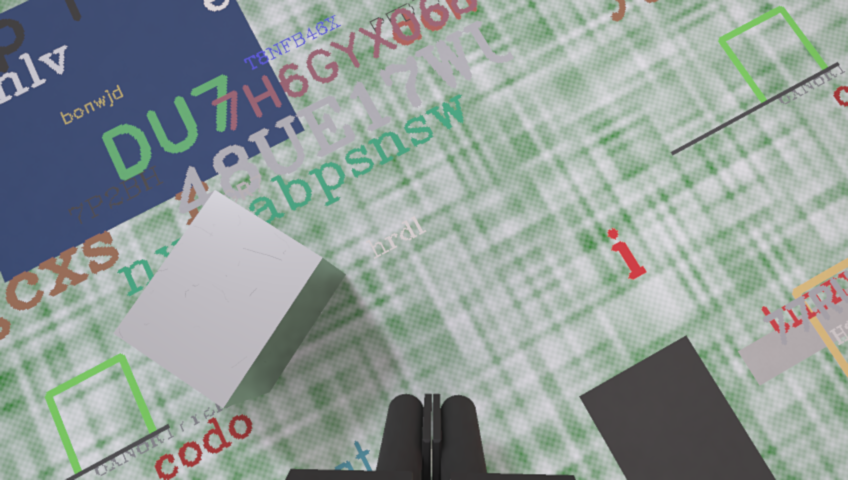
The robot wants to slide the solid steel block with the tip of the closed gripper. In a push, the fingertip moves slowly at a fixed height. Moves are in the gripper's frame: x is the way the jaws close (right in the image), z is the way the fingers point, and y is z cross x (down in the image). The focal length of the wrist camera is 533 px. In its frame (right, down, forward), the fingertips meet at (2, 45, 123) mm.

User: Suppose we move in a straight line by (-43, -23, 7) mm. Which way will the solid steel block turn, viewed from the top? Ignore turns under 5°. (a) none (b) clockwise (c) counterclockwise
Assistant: b

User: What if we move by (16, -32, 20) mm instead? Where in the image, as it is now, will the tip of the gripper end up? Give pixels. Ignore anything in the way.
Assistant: (494, 285)
